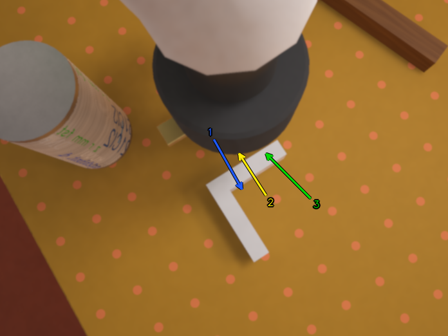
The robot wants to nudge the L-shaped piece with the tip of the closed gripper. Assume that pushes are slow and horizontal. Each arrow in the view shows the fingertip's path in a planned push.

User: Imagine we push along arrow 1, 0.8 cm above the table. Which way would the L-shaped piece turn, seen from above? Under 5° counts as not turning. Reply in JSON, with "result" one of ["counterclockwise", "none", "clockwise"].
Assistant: {"result": "none"}
